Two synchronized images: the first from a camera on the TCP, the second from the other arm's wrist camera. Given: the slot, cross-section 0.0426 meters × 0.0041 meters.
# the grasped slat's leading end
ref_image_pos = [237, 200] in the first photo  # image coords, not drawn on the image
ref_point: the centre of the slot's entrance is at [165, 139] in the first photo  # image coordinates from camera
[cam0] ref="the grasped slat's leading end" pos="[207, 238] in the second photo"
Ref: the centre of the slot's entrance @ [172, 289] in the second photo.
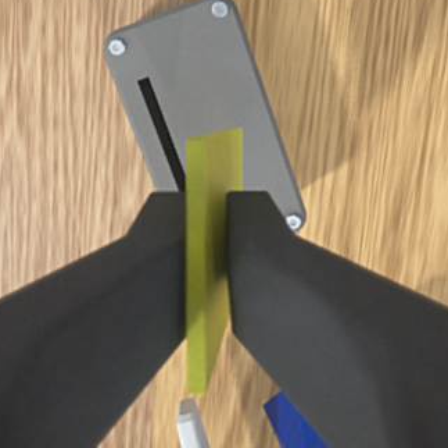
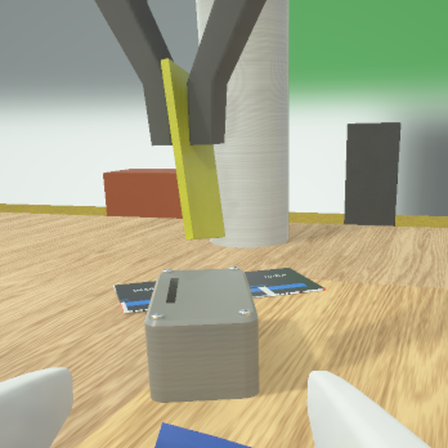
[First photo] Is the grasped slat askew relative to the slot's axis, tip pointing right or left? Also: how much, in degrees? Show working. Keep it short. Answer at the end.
Tip at [237, 200]
50 mm back along its center line: [211, 241]
If it were straight, that would be at [252, 283]
The difference has a component of 40.8 px left
At about 5.16 px/mm, that's 40.8 / 5.16 = 7.9 mm
Its tail end leans asin(7.9 / 50) = 9° that way, so its tip points right
So: 9 deg right
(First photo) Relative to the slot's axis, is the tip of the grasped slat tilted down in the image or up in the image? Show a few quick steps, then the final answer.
Tip at [237, 200]
50 mm back along its center line: [211, 241]
If it were straight, that would be at [252, 283]
The difference has a component of 38.7 px up in the image
At about 4.83 px/mm, that's 38.7 / 4.83 = 8.0 mm
Its tail end leans asin(8.0 / 50) = 9° that way, so its tip points down in the image
So: Down
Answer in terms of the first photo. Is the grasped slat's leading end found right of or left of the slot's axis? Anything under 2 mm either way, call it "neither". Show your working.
Tip at [237, 200], slot at [165, 139]
Gap along the axis ≈ 27.0 mm
Pushed straight in, it lands at [232, 174]
Its miss has a component of 67.4 px right
Scale that way ≈ 3.01 px/mm
Offset = 67.4 / 3.01 = 22.4 mm
So: Right
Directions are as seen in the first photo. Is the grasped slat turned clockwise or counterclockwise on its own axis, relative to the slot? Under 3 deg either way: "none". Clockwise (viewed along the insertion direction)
Clockwise
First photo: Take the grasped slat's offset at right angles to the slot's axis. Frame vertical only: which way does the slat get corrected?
Toward the top
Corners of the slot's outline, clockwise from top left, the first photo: [136, 80], [148, 76], [193, 195], [181, 199]
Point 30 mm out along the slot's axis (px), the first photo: [157, 162]
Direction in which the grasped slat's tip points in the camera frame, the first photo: [0.19, -0.02, 0.98]
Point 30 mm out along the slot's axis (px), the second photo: [168, 225]
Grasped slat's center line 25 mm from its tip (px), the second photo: [199, 178]
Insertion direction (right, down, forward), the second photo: [0.02, 0.95, 0.31]
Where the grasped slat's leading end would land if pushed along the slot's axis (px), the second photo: [209, 299]
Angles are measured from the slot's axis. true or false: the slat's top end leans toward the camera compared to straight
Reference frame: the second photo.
false
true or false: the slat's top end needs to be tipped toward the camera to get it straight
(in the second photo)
true
